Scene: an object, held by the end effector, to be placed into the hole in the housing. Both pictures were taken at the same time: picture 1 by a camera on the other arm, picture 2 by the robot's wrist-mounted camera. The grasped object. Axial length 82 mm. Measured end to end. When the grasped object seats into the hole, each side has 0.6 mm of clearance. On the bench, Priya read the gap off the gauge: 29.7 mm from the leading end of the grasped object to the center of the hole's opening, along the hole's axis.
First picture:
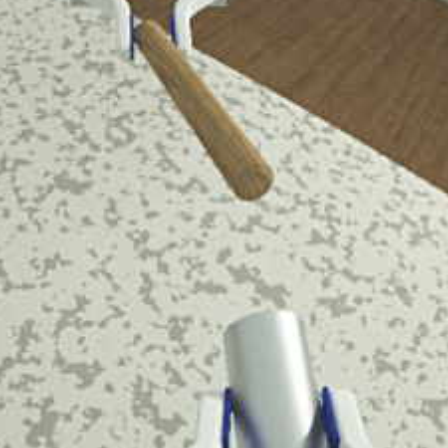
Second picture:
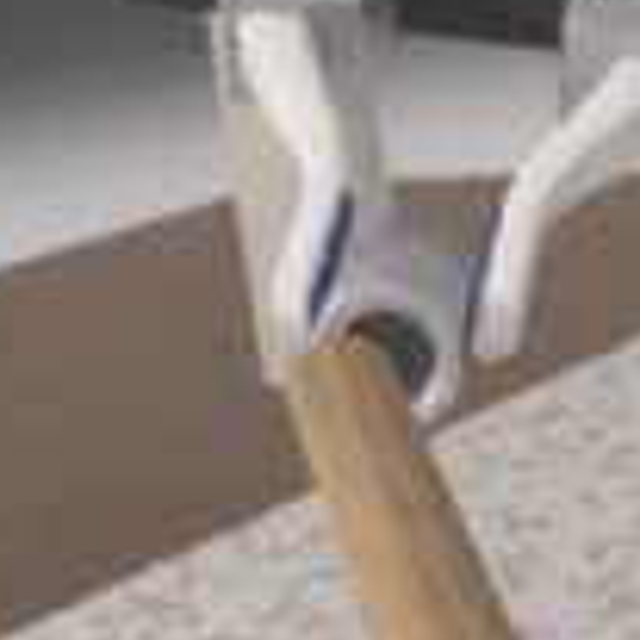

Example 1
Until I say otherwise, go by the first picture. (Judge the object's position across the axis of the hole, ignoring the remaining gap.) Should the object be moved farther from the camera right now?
Yes
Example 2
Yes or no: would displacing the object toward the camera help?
No
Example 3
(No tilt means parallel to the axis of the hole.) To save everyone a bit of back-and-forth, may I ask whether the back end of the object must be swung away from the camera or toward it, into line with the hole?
Toward
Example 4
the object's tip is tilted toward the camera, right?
yes
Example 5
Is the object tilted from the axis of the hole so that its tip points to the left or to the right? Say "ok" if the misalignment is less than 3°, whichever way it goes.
right
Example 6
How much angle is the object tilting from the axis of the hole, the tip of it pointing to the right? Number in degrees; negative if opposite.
16
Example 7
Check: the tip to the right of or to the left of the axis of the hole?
right
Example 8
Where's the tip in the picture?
(256,186)
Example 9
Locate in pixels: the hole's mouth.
(263,330)
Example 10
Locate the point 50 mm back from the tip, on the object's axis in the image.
(179,78)
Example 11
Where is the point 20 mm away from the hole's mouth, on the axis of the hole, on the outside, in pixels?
(248,240)
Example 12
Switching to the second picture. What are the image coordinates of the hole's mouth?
(384,363)
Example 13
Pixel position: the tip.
(337,377)
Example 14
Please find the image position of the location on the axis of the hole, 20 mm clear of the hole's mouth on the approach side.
(372,411)
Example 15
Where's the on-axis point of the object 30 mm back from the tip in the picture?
(411,560)
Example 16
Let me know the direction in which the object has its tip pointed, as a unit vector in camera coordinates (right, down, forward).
[-0.24, -0.44, 0.86]
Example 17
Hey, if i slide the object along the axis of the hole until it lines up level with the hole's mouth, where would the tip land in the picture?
(360,312)
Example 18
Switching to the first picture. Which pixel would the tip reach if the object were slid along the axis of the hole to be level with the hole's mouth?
(280,315)
